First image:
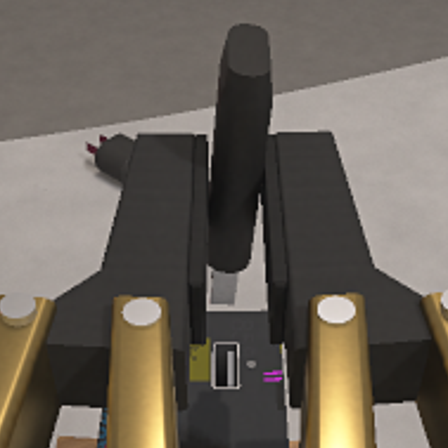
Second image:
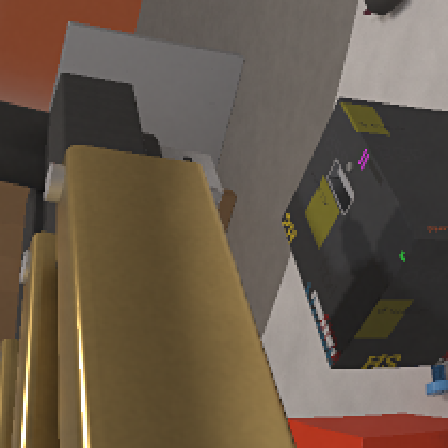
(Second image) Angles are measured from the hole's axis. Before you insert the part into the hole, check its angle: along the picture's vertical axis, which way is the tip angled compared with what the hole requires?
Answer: Down

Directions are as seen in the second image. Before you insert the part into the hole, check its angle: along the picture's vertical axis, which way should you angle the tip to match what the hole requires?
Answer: Up

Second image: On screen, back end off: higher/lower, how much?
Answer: Higher, 2°

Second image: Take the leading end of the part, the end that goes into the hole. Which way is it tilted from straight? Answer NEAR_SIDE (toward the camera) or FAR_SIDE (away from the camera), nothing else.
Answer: FAR_SIDE

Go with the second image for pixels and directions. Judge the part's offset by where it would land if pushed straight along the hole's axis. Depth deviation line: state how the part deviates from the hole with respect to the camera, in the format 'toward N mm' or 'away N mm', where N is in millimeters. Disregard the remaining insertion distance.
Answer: toward 1.7 mm

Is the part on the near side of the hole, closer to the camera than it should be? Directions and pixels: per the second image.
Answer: Yes

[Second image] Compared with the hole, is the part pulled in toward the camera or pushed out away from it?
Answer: Pulled in

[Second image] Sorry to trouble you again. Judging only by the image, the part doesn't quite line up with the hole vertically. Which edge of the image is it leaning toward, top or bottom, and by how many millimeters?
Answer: Bottom, 2.0 mm

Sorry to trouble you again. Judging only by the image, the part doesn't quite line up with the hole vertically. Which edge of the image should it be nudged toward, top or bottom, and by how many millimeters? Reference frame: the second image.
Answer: Top, 2.0 mm

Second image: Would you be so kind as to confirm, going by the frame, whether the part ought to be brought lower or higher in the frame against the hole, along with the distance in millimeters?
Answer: Higher, 2.0 mm
